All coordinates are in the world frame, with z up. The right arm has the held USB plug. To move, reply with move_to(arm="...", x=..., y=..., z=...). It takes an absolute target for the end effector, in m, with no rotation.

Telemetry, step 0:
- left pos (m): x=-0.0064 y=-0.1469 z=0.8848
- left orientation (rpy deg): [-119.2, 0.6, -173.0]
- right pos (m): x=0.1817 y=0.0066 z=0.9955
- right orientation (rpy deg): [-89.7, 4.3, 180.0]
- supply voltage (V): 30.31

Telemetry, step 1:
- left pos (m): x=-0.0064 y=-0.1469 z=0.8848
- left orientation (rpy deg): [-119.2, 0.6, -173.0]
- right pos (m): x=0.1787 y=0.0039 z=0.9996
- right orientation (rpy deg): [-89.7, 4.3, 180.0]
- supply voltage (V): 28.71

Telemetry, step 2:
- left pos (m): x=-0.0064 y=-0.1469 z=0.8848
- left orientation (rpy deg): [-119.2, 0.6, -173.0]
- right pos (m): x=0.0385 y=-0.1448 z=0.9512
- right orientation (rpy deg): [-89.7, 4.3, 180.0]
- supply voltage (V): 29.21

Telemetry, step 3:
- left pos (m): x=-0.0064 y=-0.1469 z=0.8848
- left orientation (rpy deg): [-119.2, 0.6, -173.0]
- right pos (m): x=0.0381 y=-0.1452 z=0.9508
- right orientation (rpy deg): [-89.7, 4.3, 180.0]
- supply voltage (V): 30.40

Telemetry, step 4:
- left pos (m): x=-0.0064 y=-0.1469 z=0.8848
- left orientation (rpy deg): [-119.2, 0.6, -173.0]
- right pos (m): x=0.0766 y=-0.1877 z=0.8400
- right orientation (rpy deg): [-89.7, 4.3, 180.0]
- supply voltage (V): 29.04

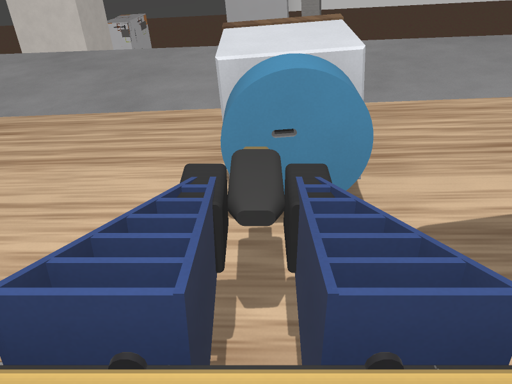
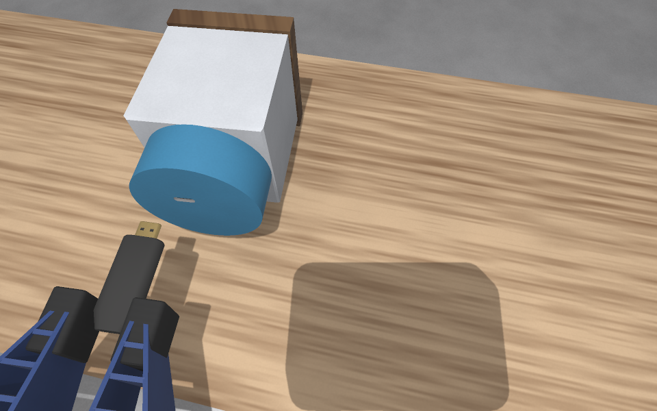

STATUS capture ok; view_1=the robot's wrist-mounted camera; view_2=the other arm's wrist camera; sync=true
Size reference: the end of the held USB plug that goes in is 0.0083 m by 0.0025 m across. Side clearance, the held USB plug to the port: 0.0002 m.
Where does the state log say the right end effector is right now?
x=0.0766 y=-0.1877 z=0.8400

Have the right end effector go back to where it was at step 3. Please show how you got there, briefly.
Now at x=0.0766 y=-0.1877 z=0.8400
Move by x=-0.0385 y=0.0425 z=0.1108
x: 0.0766 - 0.0385 = 0.0381
y: -0.1877 + 0.0425 = -0.1452
z: 0.8400 + 0.1108 = 0.9508
Answer: move_to(arm="right", x=0.0381, y=-0.1452, z=0.9508)

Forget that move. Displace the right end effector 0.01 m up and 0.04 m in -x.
move_to(arm="right", x=0.0366, y=-0.1877, z=0.8500)
